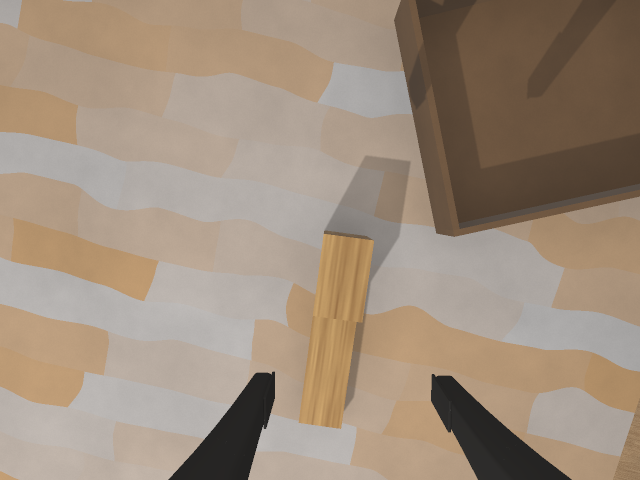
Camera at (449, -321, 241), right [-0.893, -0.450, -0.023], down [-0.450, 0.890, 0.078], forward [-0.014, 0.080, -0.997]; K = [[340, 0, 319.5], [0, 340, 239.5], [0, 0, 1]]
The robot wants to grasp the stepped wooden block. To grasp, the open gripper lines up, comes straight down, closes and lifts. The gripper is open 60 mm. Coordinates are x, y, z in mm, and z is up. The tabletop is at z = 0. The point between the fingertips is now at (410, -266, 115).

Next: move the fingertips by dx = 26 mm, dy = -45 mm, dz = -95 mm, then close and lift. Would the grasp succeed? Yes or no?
Yes
